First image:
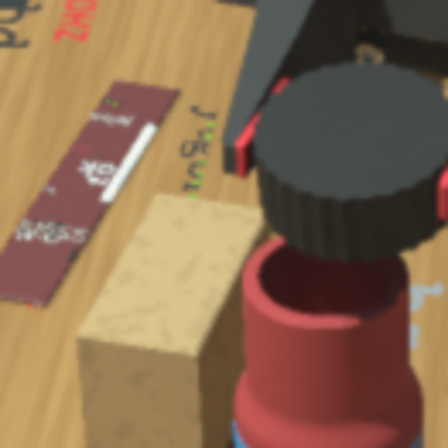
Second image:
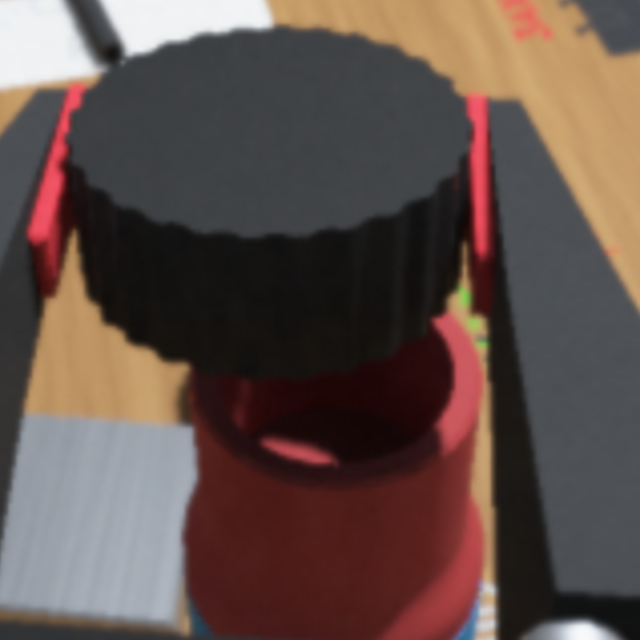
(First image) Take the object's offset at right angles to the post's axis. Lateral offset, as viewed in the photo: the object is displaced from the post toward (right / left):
Right
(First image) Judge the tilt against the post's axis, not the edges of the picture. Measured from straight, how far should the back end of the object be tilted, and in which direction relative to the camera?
7°, away from the camera
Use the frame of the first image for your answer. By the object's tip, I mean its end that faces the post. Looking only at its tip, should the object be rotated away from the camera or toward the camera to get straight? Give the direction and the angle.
Toward the camera, 7°
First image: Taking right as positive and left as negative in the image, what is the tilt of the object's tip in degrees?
3°
